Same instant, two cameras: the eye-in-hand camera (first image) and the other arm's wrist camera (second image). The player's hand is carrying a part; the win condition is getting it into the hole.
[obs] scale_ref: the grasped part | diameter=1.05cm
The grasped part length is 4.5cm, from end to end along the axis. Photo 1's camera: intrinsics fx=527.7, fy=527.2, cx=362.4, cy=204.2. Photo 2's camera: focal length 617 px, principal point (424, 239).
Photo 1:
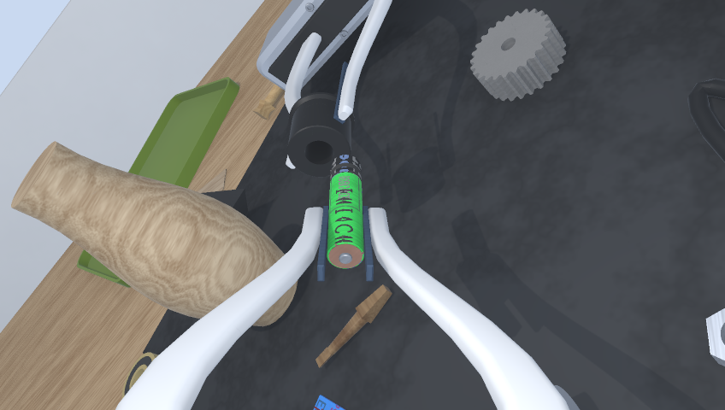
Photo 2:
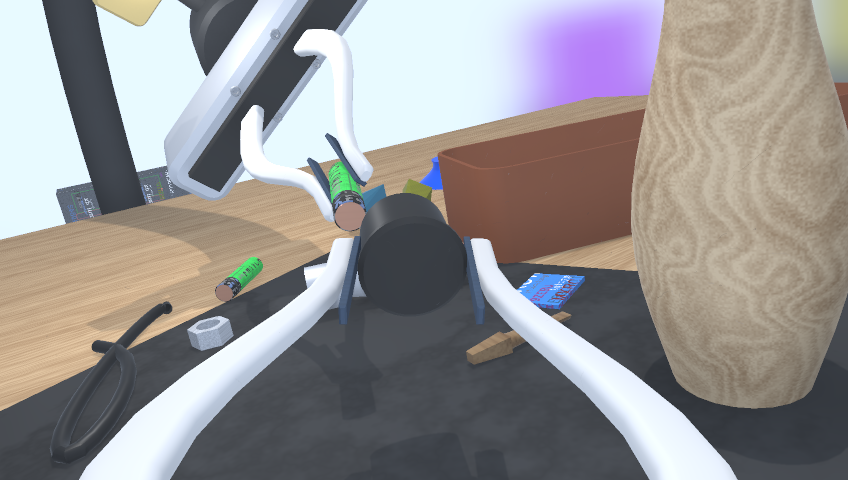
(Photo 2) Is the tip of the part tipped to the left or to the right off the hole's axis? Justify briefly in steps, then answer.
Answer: Tip at (350, 216)
30 mm back along its center line: (344, 186)
If it were straight, that would be at (347, 187)
The difference has a component of 2.5 px to the left
At about 2.81 px/mm, that's 2.5 / 2.81 = 0.9 mm
Its back end leans asin(0.9 / 30) = 2° that way, so its tip points to the right
=> Right
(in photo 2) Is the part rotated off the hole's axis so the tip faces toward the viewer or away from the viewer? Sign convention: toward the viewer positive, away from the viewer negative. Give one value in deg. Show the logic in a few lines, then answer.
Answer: Tip at (350, 216)
30 mm back along its center line: (344, 186)
If it were straight, that would be at (347, 187)
The difference has a component of 1.5 px toward the viewer
At about 2.68 px/mm, that's 1.5 / 2.68 = 0.6 mm
Its back end leans asin(0.6 / 30) = 1° that way, so its tip points away from the viewer
=> -1
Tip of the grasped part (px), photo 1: (345, 166)
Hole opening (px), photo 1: (319, 152)
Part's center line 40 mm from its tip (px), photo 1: (345, 246)
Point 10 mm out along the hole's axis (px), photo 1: (317, 168)
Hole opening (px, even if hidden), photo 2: (403, 233)
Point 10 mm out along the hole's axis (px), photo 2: (399, 221)
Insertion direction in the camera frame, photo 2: [0.14, 0.38, -0.91]
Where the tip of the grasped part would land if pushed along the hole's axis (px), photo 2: (352, 243)
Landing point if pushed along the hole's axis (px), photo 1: (346, 132)
